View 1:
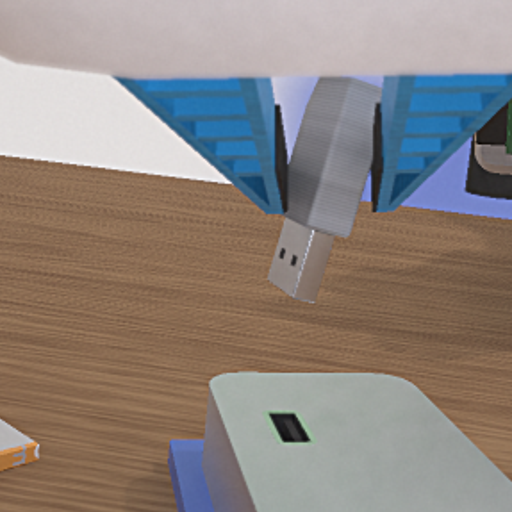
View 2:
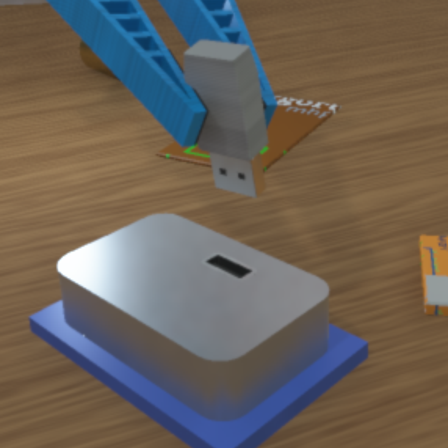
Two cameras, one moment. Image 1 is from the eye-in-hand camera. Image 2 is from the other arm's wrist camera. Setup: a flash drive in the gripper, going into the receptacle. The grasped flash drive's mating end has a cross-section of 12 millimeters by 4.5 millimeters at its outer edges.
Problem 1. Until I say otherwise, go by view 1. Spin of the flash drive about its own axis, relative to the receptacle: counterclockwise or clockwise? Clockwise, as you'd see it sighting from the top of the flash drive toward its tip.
counterclockwise

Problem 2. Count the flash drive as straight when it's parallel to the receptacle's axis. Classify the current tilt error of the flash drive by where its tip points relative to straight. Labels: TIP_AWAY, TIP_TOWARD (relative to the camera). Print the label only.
TIP_TOWARD

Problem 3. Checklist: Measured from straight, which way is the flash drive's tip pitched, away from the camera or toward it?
The tip is pitched 4° toward the camera.

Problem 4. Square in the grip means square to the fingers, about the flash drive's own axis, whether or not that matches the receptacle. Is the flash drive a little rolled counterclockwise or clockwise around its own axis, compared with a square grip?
counterclockwise

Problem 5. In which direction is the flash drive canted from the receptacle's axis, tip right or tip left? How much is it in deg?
left, 11 degrees

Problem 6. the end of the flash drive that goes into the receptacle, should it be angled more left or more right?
right

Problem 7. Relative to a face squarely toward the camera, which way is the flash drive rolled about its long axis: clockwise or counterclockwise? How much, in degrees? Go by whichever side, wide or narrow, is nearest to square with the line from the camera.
counterclockwise, 26 degrees

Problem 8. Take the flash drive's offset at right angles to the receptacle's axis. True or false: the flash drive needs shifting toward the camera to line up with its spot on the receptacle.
True
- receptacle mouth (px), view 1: [288, 427]
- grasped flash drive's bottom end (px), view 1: [290, 291]
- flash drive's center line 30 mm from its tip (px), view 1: [341, 124]
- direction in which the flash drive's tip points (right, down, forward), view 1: [-0.29, 0.96, 0.03]
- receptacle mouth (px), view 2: [228, 266]
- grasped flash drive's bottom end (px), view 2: [240, 188]
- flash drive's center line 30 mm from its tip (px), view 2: [221, 79]
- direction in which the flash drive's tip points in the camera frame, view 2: [0.19, 0.84, 0.51]
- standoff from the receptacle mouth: 22.8 mm
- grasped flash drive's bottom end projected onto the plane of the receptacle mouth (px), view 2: [243, 269]
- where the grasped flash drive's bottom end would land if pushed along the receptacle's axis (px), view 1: [276, 418]

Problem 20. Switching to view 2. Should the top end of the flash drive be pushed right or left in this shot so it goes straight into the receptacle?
Right.
